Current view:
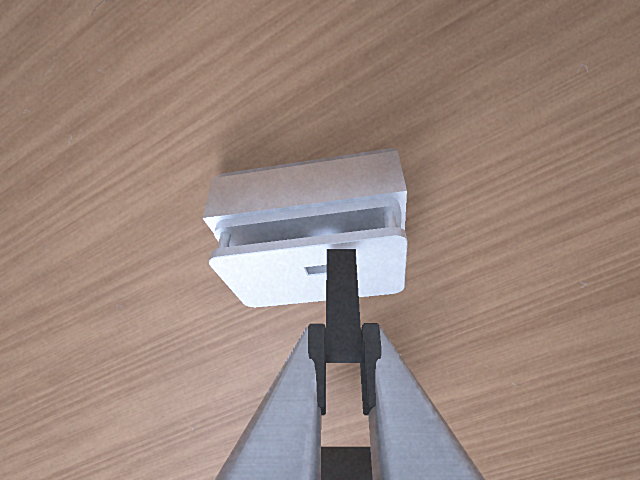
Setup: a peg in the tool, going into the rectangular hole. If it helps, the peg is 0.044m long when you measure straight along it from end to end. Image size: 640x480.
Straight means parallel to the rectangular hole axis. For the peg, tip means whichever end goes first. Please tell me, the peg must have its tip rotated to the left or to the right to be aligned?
To the left.
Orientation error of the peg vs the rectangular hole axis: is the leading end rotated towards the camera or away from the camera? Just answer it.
away
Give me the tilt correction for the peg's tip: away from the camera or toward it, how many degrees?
Toward the camera, 7°
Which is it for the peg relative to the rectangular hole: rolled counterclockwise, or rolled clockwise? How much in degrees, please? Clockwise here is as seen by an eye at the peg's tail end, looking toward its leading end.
9° clockwise
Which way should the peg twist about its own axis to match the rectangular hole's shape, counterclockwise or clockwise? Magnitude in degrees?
9° counterclockwise
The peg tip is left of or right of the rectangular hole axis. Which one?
right
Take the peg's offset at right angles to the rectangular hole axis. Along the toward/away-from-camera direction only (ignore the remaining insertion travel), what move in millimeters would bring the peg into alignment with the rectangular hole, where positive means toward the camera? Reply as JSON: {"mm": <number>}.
{"mm": -19}
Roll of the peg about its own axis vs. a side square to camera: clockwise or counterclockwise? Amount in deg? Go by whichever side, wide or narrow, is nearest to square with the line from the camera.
2° clockwise
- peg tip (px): (340, 254)
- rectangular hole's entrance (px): (320, 270)
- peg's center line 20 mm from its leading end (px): (342, 295)
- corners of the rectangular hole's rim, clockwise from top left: (305, 267), (332, 264), (334, 272), (308, 275)
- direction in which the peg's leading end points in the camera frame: [0.02, -0.76, 0.65]
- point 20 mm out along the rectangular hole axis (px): (321, 310)
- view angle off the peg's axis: 51°
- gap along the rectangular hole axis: 4 mm
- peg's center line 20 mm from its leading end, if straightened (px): (344, 298)
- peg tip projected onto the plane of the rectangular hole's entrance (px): (340, 246)
